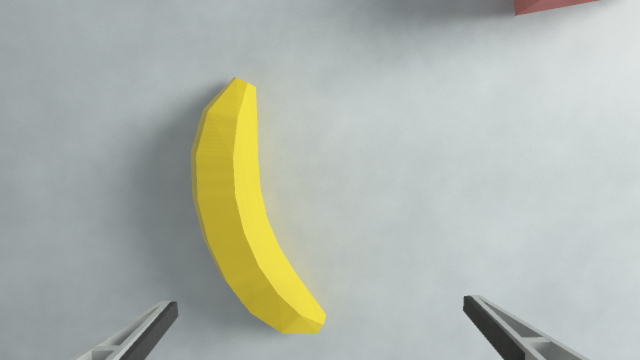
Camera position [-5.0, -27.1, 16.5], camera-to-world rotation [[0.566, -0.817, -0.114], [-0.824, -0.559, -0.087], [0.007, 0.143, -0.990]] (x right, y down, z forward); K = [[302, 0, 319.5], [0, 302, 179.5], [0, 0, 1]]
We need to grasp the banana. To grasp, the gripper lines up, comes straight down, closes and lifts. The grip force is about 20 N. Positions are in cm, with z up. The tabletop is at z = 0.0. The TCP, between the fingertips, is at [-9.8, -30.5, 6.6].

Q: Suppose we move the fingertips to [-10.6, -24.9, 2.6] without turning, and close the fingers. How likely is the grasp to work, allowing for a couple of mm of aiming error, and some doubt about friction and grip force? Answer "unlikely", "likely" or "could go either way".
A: could go either way
